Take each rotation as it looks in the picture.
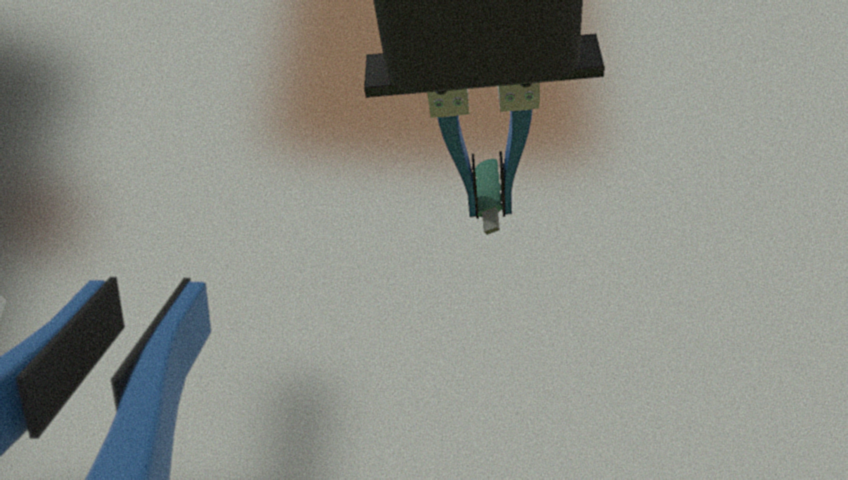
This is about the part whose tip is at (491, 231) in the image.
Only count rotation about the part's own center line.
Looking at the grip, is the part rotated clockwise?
No
